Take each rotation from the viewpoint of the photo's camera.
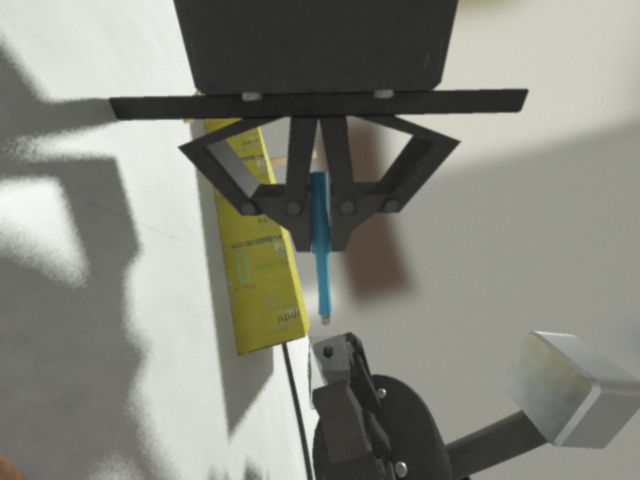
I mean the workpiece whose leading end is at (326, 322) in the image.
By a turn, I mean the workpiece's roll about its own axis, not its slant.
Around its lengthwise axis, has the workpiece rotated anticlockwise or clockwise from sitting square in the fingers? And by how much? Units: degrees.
Clockwise, 13 degrees

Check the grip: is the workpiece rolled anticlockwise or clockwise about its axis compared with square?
Clockwise
